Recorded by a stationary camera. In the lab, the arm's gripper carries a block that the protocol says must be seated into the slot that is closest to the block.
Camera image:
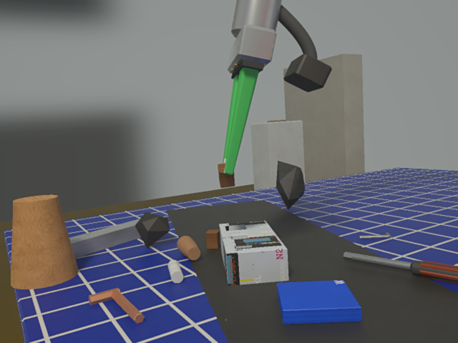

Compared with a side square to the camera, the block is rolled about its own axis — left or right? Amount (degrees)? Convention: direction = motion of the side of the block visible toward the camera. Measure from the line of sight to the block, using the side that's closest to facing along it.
Hard to tell from this view: somewhere between 3° left and 29° right. I'd look again from closer, or from another side.
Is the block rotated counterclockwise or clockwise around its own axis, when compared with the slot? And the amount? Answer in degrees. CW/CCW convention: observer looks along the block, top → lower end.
Hard to tell from this view: probably between 23° clockwise and 9° counterclockwise. I'd look again from closer, or from another side.
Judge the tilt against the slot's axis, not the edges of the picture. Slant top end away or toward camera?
away
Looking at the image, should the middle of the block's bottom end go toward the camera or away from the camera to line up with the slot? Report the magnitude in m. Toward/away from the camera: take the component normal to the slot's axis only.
Unclear from this view: somewhere between 0.0040 m toward and 0.0140 m away. A closer look or another angle would help.
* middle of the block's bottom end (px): (226, 183)
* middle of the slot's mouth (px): (239, 236)
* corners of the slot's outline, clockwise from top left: (230, 235), (246, 233), (248, 237), (231, 239)
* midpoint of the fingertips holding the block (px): (227, 172)
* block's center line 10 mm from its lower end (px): (226, 175)
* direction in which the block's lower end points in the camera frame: [0.07, 0.79, 0.61]
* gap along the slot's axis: 0.0623 m
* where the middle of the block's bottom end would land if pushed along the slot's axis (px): (230, 237)
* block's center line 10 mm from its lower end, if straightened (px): (226, 174)
